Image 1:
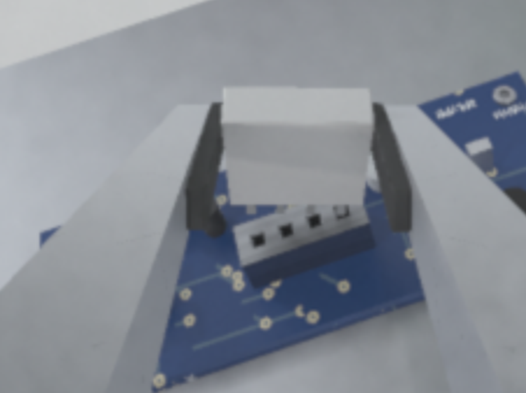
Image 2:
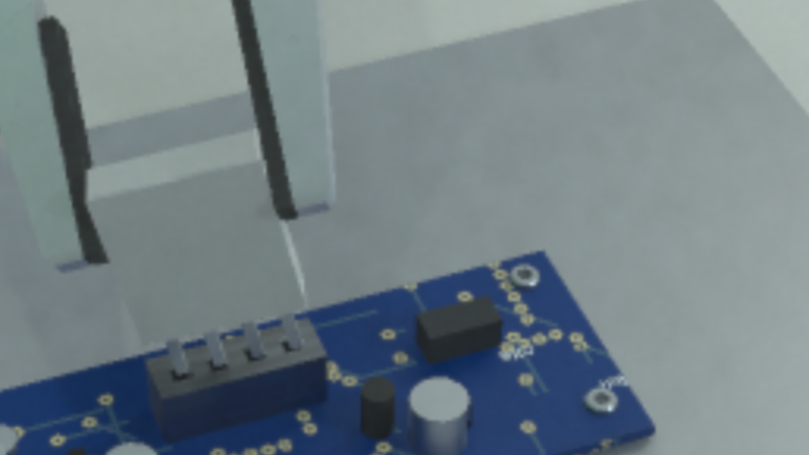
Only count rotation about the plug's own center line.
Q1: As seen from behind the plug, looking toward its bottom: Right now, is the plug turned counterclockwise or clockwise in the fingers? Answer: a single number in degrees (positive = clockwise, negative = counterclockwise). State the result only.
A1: 0
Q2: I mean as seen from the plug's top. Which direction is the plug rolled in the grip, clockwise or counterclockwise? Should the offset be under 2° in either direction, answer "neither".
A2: neither
